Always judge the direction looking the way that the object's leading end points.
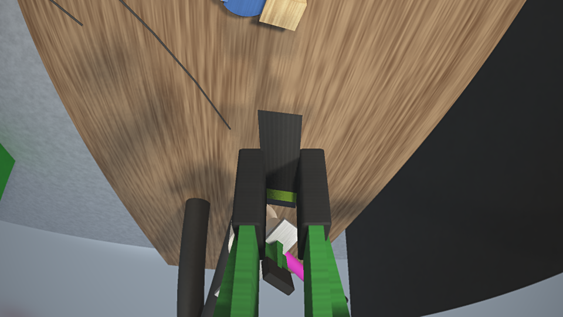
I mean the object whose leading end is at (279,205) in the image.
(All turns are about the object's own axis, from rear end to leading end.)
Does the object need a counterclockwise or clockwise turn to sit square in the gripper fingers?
Counterclockwise
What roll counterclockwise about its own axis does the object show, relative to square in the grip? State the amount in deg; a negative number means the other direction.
-10.3
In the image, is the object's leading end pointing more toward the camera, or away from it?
Away
